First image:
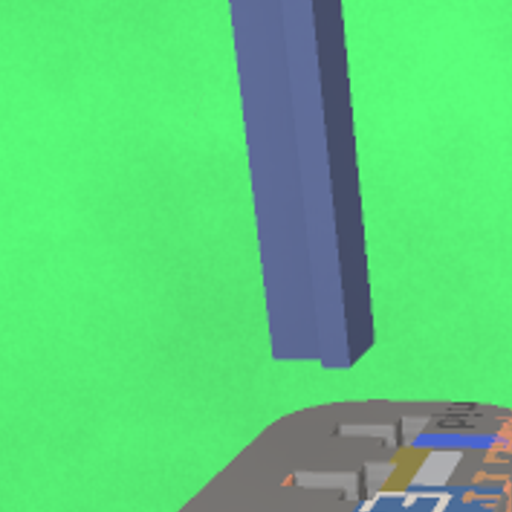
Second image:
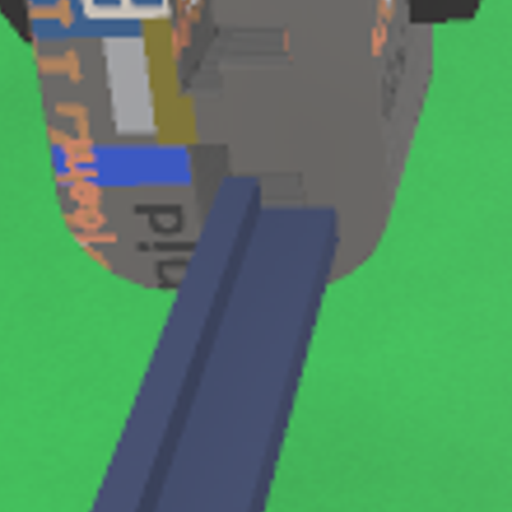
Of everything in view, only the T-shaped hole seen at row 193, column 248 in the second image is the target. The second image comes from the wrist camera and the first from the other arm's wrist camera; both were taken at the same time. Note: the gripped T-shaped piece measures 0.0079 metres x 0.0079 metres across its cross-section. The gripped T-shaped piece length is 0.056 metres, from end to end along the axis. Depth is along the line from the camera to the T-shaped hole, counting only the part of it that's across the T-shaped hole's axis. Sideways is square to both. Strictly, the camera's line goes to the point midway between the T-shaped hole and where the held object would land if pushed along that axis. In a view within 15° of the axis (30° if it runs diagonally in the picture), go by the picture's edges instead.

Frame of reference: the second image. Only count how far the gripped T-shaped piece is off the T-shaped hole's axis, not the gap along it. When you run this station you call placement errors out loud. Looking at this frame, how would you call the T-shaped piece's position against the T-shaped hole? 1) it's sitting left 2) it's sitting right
2

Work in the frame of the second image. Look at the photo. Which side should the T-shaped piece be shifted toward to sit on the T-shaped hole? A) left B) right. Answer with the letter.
A

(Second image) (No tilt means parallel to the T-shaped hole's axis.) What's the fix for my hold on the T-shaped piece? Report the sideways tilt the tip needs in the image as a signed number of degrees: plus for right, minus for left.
1.7°

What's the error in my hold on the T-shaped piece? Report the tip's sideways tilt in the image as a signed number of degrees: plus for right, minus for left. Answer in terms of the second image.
-1.7°

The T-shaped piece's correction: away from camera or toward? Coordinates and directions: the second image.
Away from the camera.

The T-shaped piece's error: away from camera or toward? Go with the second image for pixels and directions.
Toward the camera.

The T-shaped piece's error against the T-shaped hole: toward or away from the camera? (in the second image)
Toward
